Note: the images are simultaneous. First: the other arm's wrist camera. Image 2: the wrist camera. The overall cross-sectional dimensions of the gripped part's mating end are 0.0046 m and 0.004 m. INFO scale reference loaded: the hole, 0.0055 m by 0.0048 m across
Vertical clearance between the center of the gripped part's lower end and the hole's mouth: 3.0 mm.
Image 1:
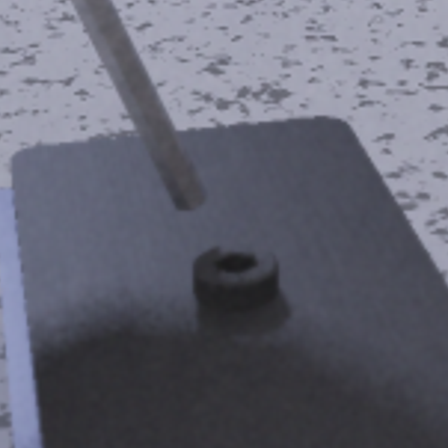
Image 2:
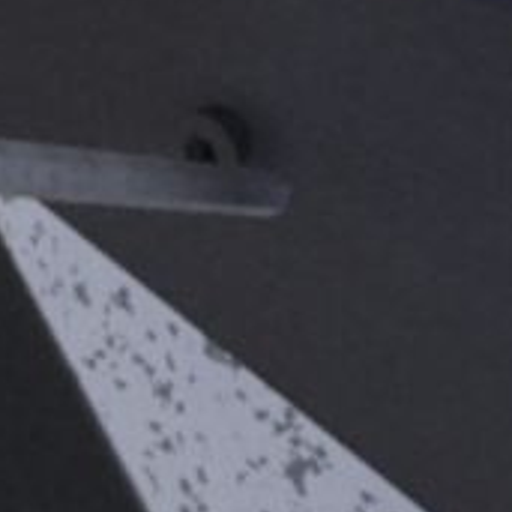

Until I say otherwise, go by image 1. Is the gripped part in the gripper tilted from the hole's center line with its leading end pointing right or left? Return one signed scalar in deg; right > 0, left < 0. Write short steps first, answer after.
Leading end at (192, 202)
20 mm back along its center line: (128, 74)
If it were straight, that would be at (184, 57)
The difference has a component of 56.8 px left
At about 7.99 px/mm, that's 56.8 / 7.99 = 7.1 mm
Its tail end leans asin(7.1 / 20) = 21° that way, so its leading end points right
Final answer: 21
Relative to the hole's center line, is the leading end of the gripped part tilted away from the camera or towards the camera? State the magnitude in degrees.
Away, 5 degrees
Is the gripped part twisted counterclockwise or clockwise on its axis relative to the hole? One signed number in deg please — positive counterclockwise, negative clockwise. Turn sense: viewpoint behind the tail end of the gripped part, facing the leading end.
-13
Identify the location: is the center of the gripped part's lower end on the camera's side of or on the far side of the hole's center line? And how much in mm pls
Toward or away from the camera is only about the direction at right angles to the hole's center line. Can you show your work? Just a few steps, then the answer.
Image 1: leading end at (192, 202), hole at (235, 262)
Image 2: leading end at (271, 194), hole at (198, 159)
Let g be the gap along the axis, d the offset away from image 1's camera, and s the offset to the right in image 1
s ≈ -5.0 mm
In image 1 it looks 7.9 mm out along the axis: 0.89 g + 0.46 d + 0.01 s = 7.9
In image 2 it looks -5.1 mm out along the axis: 0.75 g - 0.43 d + 0.5 s = -5.1
Solving: g = 3.1 mm, d = 11.4 mm
Final answer: Far side, 11.4 mm
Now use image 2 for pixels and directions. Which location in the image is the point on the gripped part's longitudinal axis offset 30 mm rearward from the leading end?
(46, 172)
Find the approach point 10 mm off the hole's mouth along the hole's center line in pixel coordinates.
(129, 183)
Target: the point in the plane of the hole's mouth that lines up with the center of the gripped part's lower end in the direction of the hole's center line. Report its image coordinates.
(293, 185)
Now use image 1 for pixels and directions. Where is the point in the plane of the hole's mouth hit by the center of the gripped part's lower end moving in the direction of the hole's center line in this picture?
(194, 223)
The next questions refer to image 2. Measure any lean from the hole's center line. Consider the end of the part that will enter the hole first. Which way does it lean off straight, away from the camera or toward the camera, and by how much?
Away from the camera, 14°
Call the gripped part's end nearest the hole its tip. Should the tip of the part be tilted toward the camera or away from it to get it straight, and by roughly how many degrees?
Toward the camera, 14°
